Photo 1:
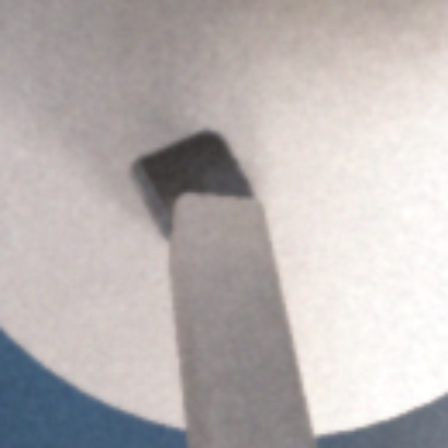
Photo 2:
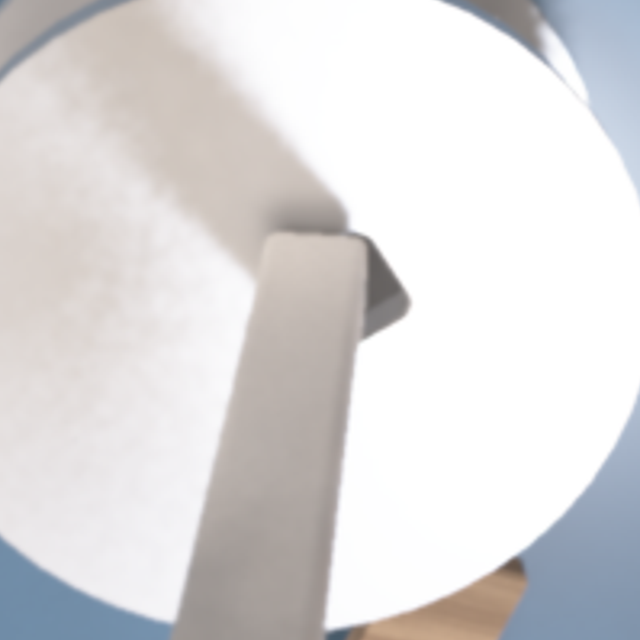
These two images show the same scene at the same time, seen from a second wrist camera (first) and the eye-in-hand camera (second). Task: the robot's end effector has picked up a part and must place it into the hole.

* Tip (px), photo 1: [215, 235]
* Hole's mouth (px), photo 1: [193, 188]
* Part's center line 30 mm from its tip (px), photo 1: [244, 414]
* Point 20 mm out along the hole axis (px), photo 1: [178, 287]
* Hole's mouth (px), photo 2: [342, 295]
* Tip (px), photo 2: [314, 281]
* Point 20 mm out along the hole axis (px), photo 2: [359, 418]
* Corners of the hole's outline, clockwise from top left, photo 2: [268, 281], [361, 228], [416, 309], [324, 360]
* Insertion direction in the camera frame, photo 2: [0.00, -0.54, 0.84]
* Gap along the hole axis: 3.2 mm
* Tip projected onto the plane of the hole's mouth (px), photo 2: [312, 263]
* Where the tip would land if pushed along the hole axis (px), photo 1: [217, 221]
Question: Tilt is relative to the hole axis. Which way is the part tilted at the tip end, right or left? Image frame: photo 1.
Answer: Left
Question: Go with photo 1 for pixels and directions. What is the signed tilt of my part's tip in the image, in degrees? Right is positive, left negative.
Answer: -8°
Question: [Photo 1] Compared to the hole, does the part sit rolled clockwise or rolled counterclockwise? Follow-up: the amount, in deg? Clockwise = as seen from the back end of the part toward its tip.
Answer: Clockwise, 33°
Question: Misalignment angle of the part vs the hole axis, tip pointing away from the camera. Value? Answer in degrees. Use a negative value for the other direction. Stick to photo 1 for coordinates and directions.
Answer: -1
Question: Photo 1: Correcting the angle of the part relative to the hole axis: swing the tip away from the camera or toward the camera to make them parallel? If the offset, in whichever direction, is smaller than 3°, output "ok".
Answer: ok
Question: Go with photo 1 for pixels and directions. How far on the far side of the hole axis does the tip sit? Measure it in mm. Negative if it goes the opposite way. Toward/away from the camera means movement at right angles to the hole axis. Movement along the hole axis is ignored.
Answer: 3.2
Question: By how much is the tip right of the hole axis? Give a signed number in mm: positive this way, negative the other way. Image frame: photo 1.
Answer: 2.7
